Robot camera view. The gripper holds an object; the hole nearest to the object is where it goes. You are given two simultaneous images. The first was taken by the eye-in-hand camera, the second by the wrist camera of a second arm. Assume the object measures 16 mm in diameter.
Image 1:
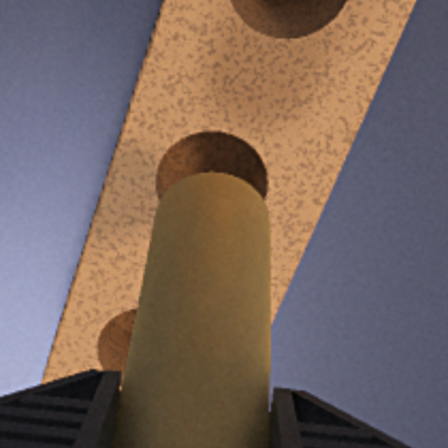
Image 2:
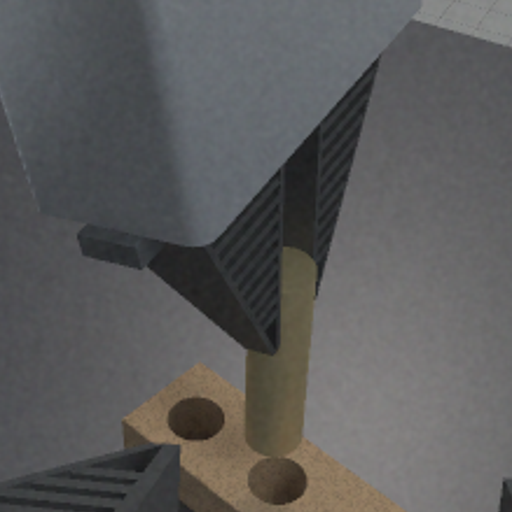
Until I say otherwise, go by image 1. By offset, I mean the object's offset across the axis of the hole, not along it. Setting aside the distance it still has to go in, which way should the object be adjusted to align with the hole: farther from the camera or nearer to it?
Farther
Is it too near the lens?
Yes
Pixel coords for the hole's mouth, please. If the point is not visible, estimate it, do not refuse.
(211, 183)
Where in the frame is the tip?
(211, 225)
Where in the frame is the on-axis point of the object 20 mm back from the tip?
(204, 298)
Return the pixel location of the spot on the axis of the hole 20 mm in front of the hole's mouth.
(205, 244)
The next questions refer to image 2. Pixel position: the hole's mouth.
(277, 480)
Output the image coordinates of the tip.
(273, 433)
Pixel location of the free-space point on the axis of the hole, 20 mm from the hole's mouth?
(280, 436)
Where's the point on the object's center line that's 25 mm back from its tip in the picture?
(276, 372)
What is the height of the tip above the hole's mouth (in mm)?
18.9 mm
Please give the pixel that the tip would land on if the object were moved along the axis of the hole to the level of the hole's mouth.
(270, 475)
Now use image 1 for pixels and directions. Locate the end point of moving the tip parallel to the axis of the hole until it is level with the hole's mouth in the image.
(217, 169)
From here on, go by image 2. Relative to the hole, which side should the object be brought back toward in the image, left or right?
Right
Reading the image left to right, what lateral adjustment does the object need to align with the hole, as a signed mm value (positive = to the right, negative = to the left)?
+2.0 mm
